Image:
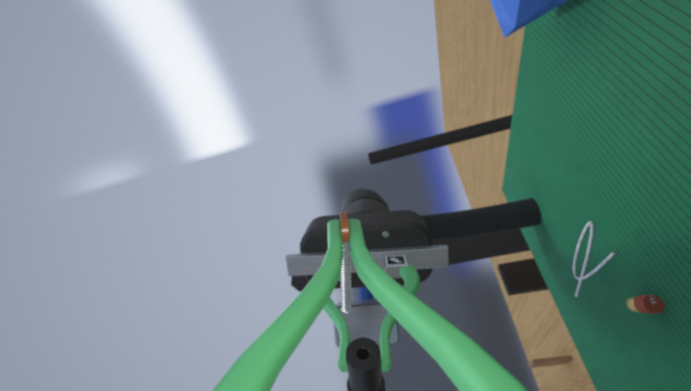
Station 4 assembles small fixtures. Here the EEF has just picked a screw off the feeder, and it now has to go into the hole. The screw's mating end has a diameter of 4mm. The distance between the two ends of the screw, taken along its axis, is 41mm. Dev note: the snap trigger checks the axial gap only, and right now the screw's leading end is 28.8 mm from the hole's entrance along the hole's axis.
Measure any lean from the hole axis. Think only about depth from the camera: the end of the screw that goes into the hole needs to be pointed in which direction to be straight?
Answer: Away from the camera
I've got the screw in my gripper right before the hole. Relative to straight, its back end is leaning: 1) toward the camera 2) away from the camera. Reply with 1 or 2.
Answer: 2
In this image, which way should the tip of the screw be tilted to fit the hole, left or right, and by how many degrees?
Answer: Right, 4 degrees
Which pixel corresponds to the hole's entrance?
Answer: (363, 353)
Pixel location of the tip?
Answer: (346, 309)
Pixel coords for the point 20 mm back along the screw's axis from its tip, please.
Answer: (345, 267)
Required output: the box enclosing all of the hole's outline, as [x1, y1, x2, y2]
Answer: [357, 347, 368, 358]
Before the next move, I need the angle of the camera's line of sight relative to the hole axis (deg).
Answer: 32 deg
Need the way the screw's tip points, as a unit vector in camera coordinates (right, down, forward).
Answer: [0.02, 0.91, 0.40]
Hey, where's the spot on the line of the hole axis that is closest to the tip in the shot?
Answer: (359, 309)
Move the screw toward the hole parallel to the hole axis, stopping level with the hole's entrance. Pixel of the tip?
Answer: (351, 353)
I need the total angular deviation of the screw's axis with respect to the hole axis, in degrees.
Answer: 8 deg
